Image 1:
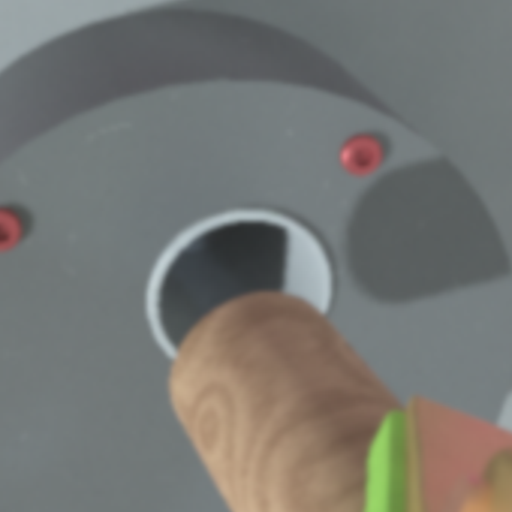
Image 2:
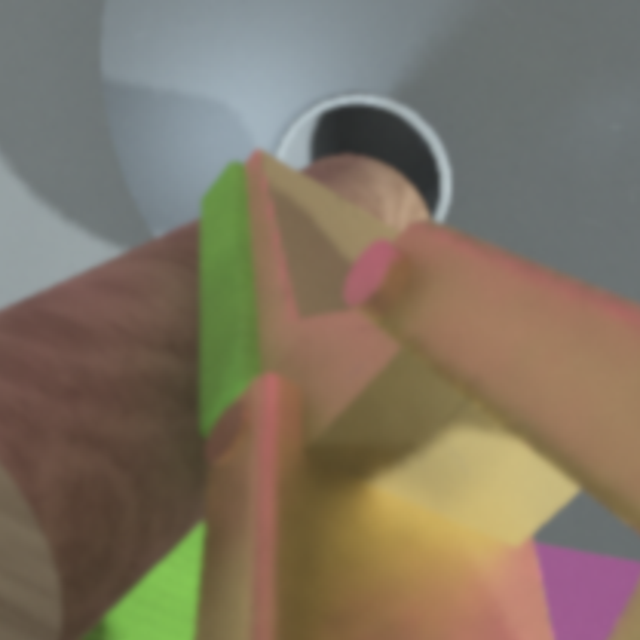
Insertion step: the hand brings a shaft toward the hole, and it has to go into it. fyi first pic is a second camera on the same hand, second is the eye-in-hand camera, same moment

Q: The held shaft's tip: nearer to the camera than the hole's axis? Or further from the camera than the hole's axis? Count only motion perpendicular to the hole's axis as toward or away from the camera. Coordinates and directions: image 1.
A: nearer
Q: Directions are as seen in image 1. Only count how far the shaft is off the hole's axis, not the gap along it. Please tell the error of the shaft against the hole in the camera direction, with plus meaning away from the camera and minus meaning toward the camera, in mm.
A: -2.8 mm
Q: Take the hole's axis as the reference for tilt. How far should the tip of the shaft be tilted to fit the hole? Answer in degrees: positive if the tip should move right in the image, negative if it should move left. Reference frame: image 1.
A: +6°
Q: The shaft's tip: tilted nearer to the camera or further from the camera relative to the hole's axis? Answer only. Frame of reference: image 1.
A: nearer
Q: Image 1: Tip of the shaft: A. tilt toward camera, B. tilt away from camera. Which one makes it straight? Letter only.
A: B
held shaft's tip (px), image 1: [255, 370]
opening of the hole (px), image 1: [242, 298]
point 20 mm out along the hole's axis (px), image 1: [273, 360]
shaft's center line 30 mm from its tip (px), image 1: [343, 494]
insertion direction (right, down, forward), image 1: [-0.38, -0.45, 0.81]
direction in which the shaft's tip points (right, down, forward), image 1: [-0.48, -0.44, 0.76]
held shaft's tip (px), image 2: [350, 239]
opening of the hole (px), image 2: [358, 184]
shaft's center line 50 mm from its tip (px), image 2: [208, 344]
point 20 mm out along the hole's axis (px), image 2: [334, 214]
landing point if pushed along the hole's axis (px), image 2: [377, 199]
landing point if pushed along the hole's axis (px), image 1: [219, 293]
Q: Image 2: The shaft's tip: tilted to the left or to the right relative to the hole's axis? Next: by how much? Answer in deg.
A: right, 6°
